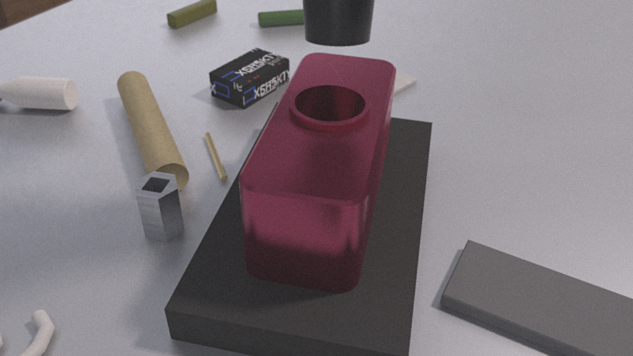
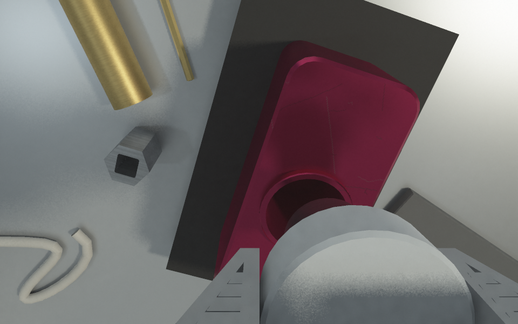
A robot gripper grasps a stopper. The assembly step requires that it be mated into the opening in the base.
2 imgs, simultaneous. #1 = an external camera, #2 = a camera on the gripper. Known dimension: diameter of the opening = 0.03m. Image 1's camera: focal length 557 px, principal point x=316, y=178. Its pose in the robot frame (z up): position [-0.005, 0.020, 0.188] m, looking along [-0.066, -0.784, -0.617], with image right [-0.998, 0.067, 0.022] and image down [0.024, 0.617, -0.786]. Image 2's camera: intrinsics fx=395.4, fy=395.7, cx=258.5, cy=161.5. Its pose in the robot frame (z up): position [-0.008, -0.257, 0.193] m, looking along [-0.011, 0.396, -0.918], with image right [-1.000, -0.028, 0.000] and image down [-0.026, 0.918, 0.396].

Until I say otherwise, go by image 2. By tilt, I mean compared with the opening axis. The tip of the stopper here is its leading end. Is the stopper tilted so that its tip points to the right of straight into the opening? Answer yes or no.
no

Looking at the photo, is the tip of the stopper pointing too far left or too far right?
It's pointing too far left.

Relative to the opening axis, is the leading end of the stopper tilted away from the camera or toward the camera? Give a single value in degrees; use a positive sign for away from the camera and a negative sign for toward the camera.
+11

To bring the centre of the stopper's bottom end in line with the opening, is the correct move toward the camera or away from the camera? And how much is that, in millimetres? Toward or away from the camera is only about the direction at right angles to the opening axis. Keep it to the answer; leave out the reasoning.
Away, 6 mm

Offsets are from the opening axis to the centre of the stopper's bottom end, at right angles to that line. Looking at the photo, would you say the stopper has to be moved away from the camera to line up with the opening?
Yes
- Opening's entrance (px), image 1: x=329, y=102
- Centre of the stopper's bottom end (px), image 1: x=337, y=38
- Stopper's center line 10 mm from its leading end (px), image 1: x=338, y=13
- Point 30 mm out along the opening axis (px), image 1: x=332, y=35
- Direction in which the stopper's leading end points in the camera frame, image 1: [-0.01, 0.89, 0.45]
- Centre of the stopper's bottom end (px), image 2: x=326, y=239
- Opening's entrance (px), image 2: x=306, y=215
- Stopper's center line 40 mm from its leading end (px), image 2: x=361, y=318
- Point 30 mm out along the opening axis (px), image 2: x=317, y=268
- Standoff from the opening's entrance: 25 mm
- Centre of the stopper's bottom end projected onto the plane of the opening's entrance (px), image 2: x=315, y=199
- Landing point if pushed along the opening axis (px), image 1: x=334, y=93
